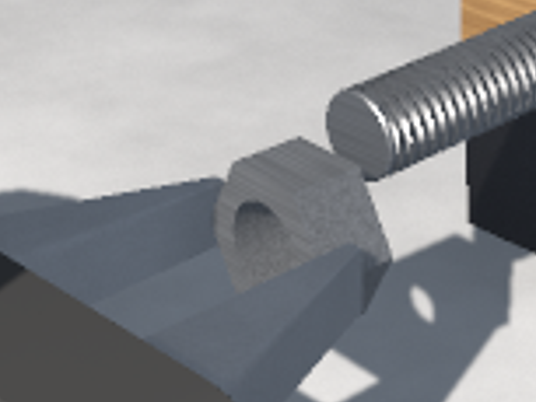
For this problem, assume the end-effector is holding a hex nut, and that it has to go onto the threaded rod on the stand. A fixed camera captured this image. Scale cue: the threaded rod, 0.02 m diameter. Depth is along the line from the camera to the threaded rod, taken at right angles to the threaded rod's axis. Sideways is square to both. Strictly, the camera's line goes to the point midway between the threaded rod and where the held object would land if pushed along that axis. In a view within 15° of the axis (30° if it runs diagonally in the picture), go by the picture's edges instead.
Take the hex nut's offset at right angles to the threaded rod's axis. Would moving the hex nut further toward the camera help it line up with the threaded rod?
Yes
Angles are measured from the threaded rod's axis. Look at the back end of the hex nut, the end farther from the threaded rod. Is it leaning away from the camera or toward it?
Away
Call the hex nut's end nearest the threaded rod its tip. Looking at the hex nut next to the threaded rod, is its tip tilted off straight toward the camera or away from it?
Its tip is tilted off toward the camera.
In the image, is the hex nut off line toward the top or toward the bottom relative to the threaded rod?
Toward the bottom
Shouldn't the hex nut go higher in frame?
Yes
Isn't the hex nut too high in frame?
No
